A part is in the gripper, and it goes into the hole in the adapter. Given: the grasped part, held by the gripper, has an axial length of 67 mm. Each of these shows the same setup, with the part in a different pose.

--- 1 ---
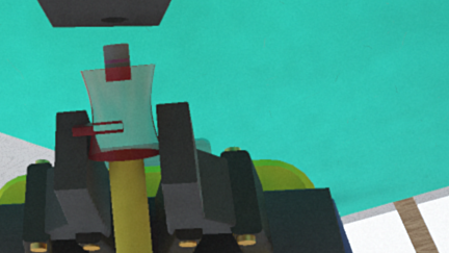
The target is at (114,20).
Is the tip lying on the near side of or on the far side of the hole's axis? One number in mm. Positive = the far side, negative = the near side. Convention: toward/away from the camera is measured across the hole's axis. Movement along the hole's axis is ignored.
1.4

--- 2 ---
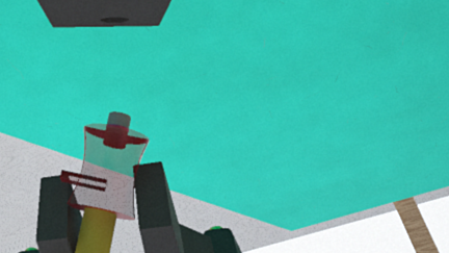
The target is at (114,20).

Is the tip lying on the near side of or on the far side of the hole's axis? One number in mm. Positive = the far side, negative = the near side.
19.4

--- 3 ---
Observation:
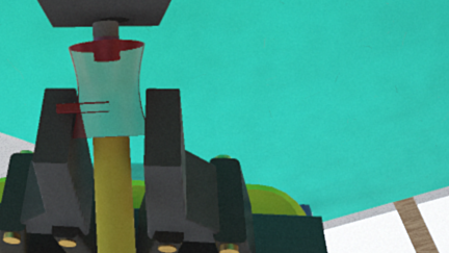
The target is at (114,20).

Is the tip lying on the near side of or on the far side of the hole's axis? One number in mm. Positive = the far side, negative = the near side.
-1.0

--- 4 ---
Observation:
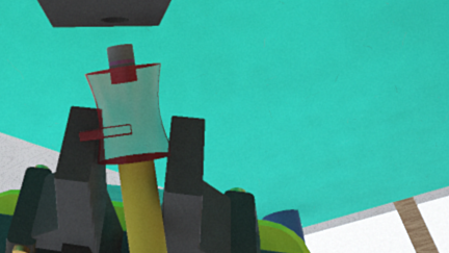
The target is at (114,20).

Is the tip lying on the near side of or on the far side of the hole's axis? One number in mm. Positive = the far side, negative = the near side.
-0.6

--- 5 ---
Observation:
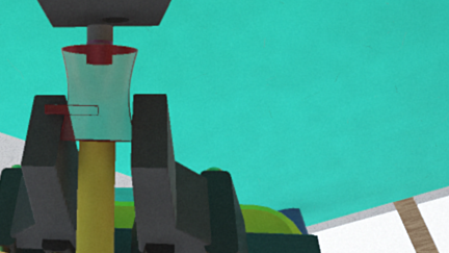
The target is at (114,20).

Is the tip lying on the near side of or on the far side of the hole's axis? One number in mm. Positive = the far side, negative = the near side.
-1.6

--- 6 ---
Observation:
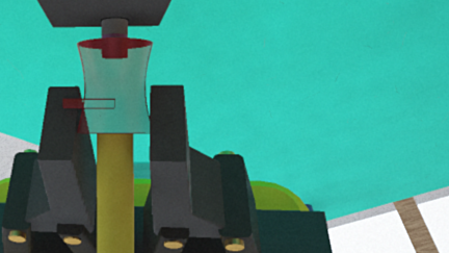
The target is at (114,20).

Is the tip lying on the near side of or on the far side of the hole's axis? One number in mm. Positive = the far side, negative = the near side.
0.0

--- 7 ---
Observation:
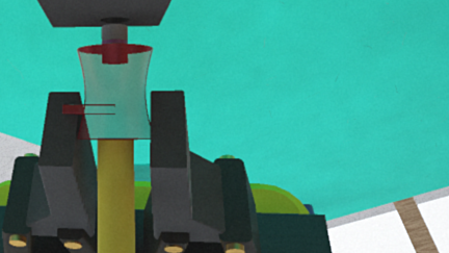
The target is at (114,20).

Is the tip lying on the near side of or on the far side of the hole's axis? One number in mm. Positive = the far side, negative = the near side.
0.0

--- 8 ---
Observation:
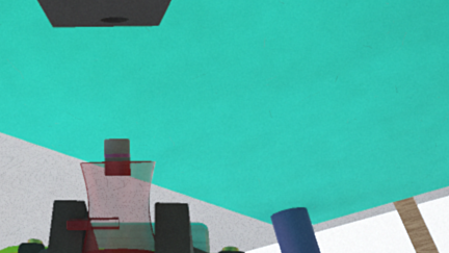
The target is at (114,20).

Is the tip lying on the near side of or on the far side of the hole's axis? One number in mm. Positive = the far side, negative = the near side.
3.1
